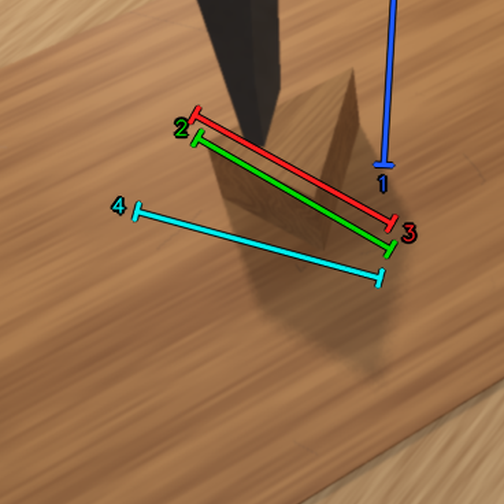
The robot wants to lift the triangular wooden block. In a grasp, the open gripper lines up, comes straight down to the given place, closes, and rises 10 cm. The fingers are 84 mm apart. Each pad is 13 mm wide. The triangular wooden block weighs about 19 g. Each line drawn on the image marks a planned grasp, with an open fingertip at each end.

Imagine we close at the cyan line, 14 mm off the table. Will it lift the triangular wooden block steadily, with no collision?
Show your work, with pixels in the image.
Open fingertips: [136, 211] and [380, 278]
Way in: clear.
Between the pads: nothing. They close 6 mm to the side of it.
Answer: No.
